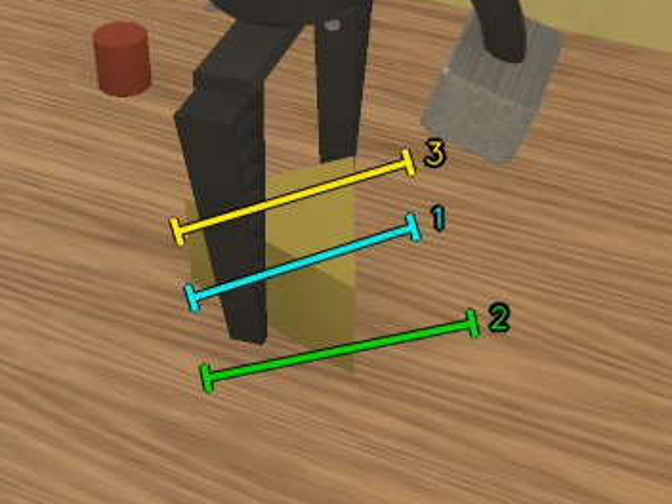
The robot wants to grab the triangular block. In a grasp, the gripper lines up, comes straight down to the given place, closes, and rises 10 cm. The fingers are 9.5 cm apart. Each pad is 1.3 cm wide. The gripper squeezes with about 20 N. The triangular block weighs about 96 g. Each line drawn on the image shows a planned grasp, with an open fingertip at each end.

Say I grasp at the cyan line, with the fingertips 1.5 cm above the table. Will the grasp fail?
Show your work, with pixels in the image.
Open fingertips: (191, 298) and (412, 227)
Way in: clear.
The fingers overlap it by 2.5 cm from their tips.
Width at the pads: 5.2 cm
Once gripped, the pads press on it about 25° from head-on.
Weight: about 96 g
Center of mass: (297, 254), 0.1 cm horizontally from the middle of where it's gripped
The pads can hold that.
Answer: No.
